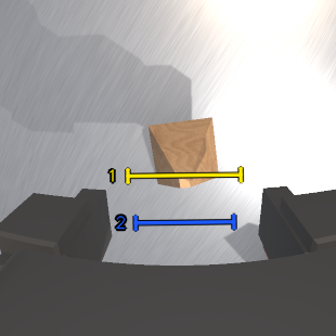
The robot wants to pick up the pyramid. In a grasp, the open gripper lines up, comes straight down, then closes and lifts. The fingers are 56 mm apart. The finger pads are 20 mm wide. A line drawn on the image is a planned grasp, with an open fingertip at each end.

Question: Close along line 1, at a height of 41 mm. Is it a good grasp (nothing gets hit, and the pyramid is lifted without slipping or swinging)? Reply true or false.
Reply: true
